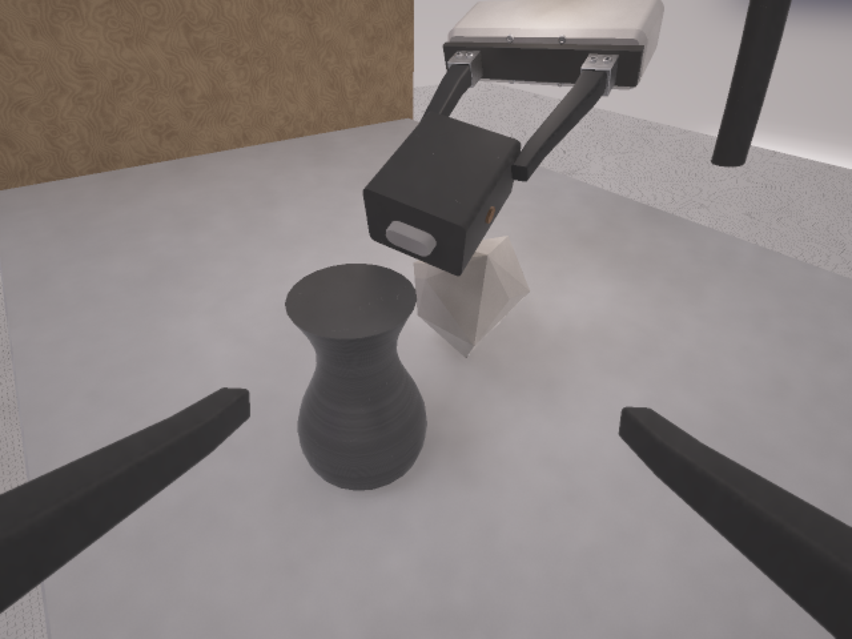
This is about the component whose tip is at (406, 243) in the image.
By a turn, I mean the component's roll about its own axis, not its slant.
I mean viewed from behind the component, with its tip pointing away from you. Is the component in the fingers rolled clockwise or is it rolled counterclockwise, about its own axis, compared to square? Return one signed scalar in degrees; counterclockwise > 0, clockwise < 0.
13

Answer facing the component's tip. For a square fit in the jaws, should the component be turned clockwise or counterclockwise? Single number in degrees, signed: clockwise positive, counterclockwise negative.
-13

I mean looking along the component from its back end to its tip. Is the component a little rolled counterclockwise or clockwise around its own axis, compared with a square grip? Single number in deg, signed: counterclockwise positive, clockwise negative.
13

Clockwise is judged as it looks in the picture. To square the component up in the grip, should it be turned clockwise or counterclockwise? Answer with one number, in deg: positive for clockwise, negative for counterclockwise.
-13
